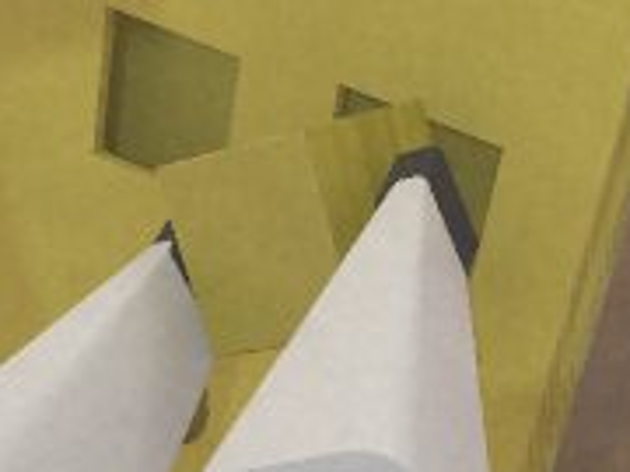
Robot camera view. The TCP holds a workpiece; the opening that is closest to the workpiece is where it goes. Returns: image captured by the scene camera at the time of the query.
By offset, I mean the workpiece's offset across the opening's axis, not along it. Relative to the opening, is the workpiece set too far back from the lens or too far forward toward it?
Too far back from the lens, 2 mm.
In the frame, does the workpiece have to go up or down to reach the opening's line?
It has to go down in the frame.
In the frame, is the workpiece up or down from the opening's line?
It's up from the line in the frame.
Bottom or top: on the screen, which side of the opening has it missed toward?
top
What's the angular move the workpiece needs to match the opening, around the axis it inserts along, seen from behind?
32 degrees clockwise
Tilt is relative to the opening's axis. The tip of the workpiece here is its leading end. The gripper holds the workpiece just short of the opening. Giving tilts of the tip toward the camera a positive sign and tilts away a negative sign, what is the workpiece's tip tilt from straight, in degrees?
+6°
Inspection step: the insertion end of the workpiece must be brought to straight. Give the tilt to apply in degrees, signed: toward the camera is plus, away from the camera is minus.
-6°
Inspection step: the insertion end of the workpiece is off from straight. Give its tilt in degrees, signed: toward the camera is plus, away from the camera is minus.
6°
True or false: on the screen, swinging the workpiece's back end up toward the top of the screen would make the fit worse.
True
